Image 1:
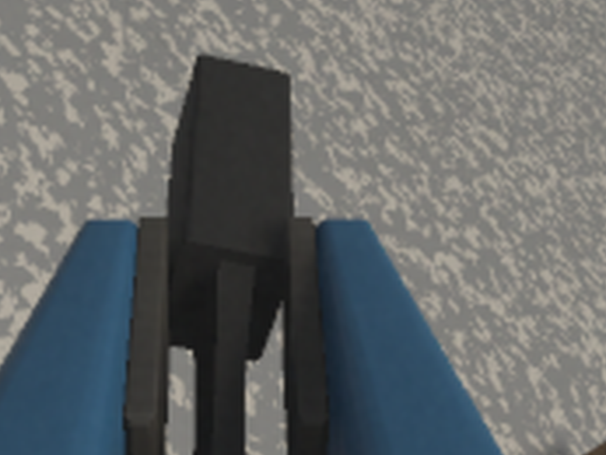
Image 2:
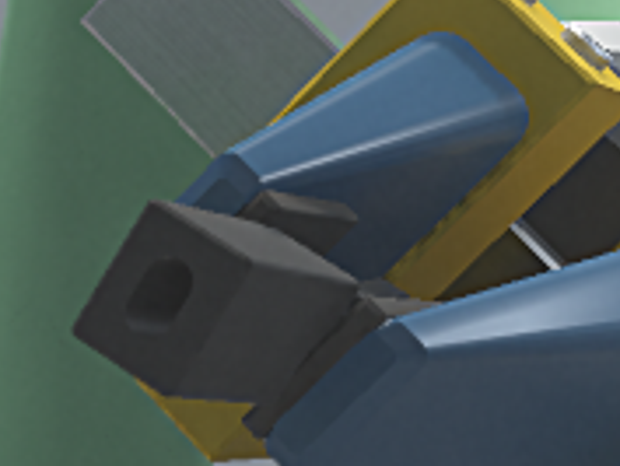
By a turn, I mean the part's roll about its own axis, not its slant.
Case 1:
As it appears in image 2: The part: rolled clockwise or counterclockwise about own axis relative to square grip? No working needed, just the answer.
Counterclockwise
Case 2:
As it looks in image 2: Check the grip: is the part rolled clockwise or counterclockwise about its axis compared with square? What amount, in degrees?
13.7° counterclockwise
